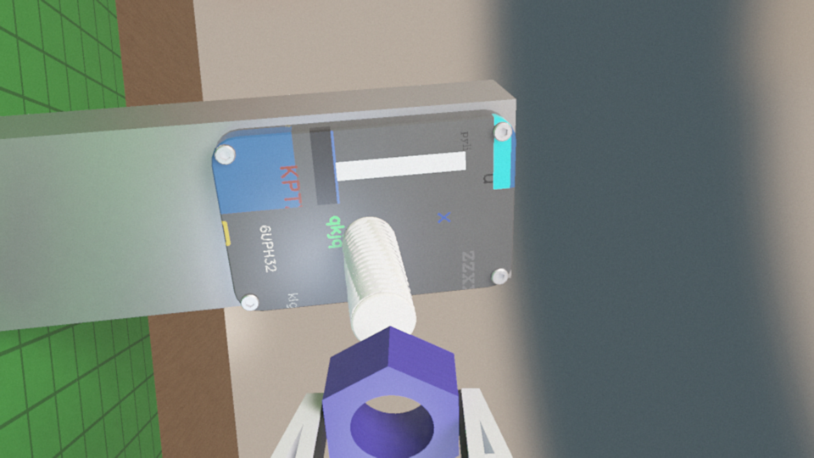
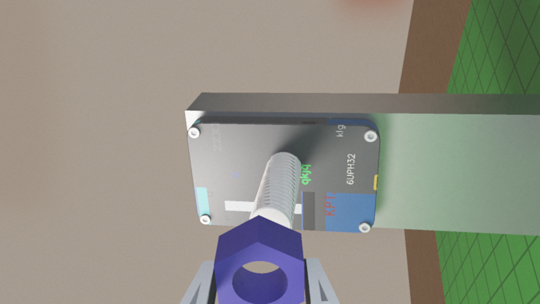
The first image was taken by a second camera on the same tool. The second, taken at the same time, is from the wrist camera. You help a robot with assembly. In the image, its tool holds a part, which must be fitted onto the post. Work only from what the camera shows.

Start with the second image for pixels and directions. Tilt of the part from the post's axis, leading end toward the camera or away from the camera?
away

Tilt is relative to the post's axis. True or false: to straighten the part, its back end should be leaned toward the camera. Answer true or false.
false

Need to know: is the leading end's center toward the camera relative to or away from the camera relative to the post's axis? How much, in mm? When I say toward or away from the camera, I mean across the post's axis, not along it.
toward, 3.6 mm

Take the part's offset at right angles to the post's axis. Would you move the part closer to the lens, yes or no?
No
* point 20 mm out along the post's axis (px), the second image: x=263, y=254
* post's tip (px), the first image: x=384, y=322
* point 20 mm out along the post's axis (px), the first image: x=391, y=363
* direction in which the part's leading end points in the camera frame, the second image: [0.01, -0.43, 0.90]
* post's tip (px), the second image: x=270, y=225
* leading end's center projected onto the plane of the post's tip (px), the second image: x=269, y=218
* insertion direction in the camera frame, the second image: [0.15, -0.44, 0.89]
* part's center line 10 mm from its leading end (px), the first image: x=392, y=408
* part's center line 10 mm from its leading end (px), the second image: x=260, y=270

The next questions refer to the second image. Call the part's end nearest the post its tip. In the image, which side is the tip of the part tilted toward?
Left
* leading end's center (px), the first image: x=393, y=383
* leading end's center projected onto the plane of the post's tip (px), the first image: x=384, y=332
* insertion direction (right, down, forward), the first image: [-0.13, -0.42, 0.90]
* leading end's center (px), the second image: x=261, y=253
